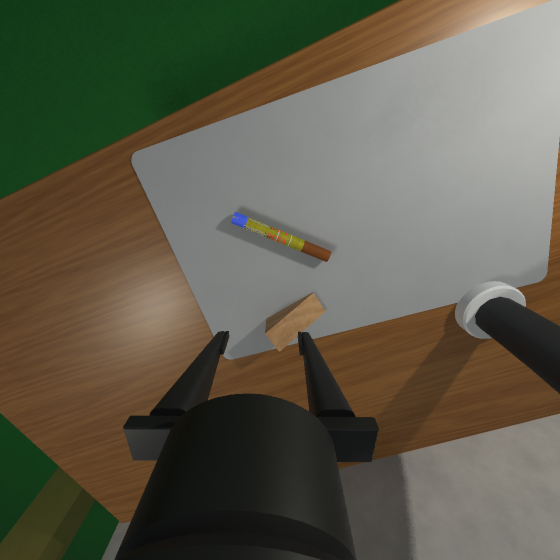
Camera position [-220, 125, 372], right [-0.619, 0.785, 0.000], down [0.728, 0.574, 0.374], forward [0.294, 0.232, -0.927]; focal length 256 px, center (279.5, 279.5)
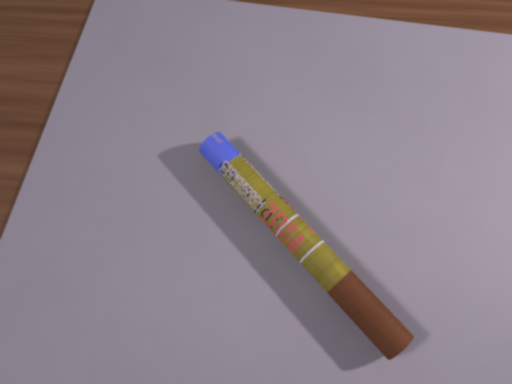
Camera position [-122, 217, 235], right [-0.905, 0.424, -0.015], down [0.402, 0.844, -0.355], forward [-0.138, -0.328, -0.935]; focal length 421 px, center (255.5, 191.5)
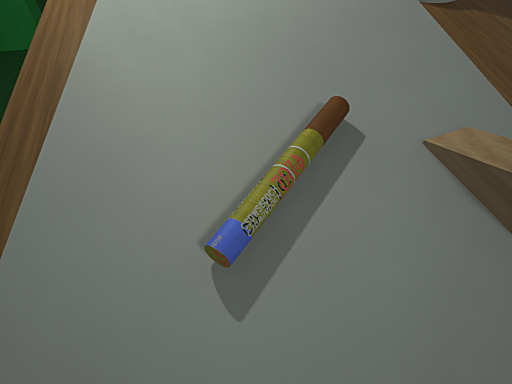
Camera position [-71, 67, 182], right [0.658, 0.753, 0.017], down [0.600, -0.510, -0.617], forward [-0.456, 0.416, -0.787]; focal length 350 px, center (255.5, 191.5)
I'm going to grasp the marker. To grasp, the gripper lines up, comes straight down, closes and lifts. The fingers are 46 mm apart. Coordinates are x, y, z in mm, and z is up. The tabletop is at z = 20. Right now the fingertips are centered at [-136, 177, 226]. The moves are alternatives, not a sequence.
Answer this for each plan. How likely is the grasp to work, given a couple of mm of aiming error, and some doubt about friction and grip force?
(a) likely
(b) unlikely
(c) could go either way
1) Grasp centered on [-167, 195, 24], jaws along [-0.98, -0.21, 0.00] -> a
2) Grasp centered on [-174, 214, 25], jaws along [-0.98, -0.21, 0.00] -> a
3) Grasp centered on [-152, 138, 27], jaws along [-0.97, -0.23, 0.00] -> a
